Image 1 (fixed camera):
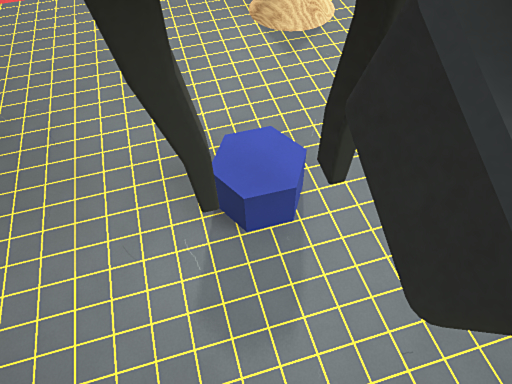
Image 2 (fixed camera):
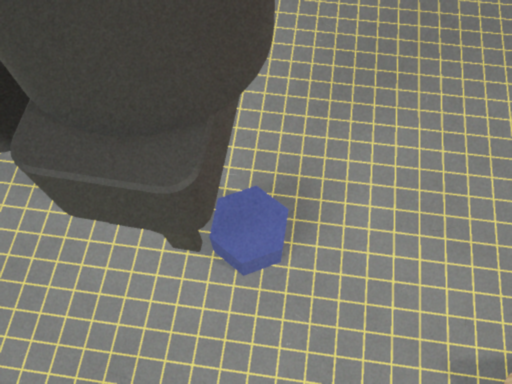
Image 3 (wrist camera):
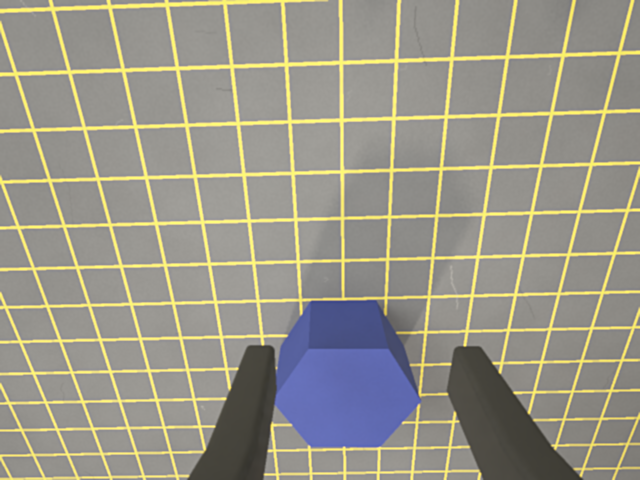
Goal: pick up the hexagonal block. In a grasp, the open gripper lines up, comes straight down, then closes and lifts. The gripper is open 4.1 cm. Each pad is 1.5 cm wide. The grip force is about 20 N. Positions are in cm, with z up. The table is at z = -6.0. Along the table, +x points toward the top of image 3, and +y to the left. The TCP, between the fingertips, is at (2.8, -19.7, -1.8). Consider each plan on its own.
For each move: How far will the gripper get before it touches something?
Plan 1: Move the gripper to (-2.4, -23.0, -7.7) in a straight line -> About 2.4 cm
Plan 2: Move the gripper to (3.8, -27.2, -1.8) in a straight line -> All the way
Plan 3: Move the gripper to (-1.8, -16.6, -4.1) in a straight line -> About 4.3 cm
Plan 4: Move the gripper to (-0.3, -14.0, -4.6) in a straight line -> About 4.1 cm
